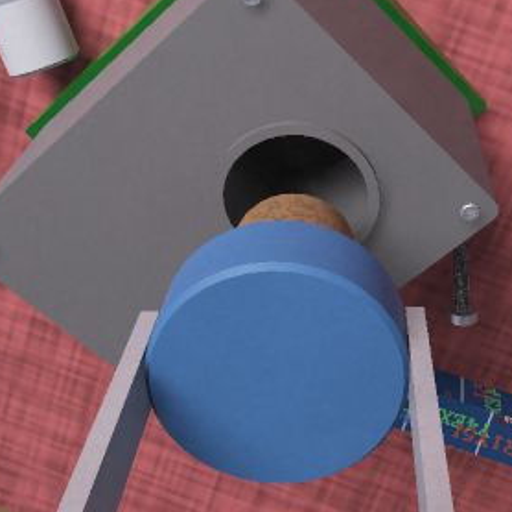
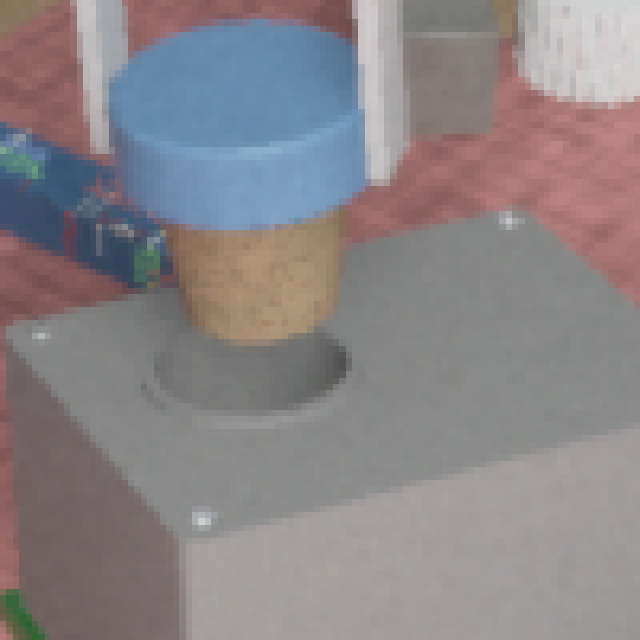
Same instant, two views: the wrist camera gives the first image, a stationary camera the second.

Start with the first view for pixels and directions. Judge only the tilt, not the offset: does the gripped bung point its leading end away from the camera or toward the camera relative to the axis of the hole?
Away
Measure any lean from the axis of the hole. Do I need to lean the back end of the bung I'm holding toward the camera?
No.
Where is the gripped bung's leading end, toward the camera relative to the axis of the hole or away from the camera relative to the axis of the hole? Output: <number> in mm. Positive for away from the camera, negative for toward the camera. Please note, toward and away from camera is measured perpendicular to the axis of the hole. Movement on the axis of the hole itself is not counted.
6
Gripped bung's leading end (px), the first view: (294, 248)
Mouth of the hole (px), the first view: (295, 199)
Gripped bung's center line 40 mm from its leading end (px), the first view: (277, 378)
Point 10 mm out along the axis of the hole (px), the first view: (291, 226)
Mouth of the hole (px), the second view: (251, 364)
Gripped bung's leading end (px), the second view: (261, 299)
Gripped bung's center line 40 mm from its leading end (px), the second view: (242, 88)
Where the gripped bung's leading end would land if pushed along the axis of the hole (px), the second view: (262, 346)
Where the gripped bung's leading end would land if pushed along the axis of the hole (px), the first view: (297, 224)
